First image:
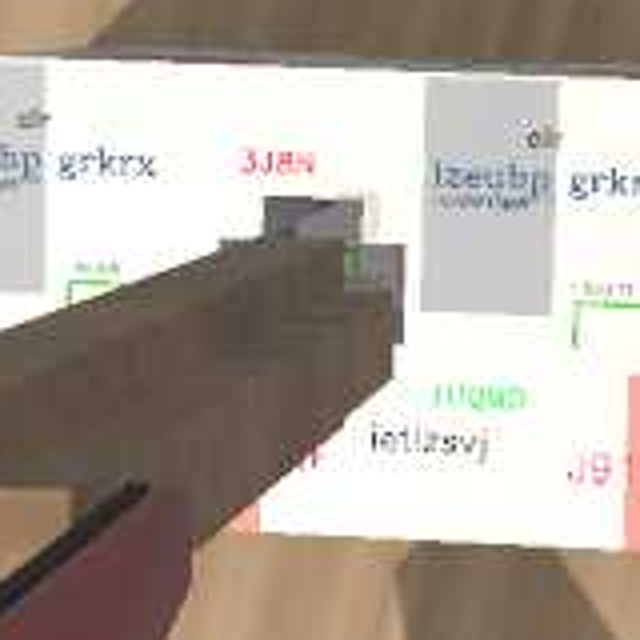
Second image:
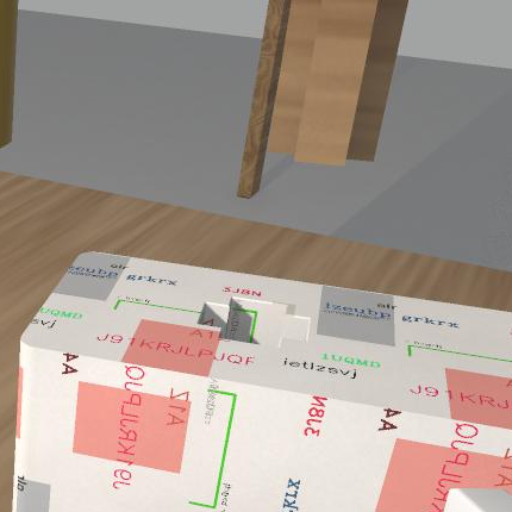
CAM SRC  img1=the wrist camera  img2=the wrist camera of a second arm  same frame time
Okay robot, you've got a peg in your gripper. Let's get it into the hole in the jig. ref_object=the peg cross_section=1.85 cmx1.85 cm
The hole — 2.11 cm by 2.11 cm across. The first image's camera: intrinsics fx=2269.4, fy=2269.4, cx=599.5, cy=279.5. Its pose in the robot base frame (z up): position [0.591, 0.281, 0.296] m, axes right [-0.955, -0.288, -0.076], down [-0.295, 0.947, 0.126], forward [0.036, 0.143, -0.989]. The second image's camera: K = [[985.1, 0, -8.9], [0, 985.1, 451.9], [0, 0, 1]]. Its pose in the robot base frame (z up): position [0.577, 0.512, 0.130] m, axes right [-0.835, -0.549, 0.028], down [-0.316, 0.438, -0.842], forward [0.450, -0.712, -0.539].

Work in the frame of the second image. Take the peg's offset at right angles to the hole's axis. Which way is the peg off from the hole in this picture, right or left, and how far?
Right, 6.0 mm

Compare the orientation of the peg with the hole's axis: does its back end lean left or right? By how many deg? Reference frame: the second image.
Left, 1°

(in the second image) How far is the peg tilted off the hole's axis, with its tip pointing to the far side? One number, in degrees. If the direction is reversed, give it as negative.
-1

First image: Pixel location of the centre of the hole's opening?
x=311, y=290

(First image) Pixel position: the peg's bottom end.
x=300, y=332

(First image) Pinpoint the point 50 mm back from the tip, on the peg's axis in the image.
x=151, y=419

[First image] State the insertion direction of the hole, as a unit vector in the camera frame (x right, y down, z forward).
[0.08, -0.13, 0.99]

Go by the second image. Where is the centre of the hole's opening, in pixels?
x=254, y=320

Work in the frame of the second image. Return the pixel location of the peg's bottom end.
x=320, y=150

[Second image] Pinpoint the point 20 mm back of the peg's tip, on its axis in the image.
x=342, y=33

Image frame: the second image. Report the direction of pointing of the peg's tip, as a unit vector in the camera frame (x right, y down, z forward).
[-0.02, 0.85, 0.52]

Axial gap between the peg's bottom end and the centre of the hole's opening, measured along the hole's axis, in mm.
34.8 mm

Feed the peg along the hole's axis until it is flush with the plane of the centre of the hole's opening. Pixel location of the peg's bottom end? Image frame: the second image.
x=284, y=323

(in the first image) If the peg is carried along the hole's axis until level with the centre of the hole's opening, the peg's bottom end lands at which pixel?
x=364, y=285

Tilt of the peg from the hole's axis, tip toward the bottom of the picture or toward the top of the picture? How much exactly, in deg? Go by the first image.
Down, 1°
